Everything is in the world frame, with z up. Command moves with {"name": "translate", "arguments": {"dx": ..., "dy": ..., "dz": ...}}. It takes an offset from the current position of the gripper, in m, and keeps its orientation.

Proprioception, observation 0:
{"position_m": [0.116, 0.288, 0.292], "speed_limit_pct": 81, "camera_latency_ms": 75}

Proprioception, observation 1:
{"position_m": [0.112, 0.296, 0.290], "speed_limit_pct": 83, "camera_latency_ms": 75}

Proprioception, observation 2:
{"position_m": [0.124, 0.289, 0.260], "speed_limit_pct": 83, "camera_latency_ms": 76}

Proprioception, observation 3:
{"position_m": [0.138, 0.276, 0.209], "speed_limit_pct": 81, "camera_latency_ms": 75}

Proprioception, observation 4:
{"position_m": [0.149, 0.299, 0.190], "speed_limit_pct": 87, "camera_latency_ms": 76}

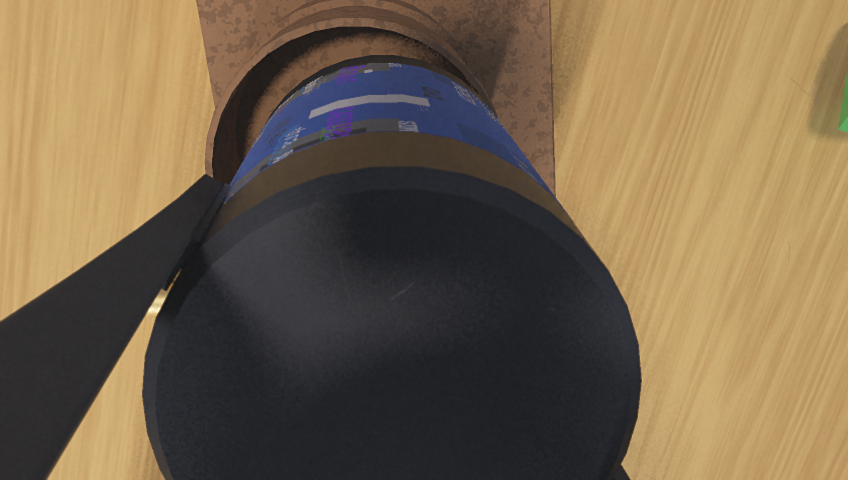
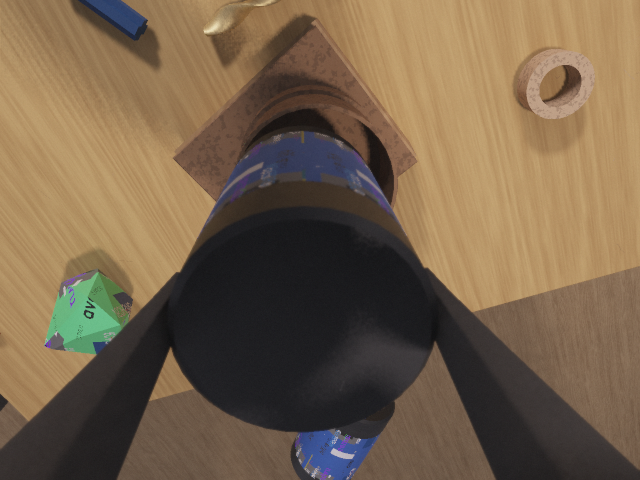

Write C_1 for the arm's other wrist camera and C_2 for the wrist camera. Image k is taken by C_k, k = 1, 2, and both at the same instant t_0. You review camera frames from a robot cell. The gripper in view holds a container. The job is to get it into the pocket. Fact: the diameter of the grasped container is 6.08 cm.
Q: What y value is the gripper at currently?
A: 0.299 m
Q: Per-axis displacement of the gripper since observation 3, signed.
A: [0.011, 0.023, -0.019]
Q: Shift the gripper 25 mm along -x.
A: {"name": "translate", "arguments": {"dx": -0.025, "dy": 0.000, "dz": 0.000}}
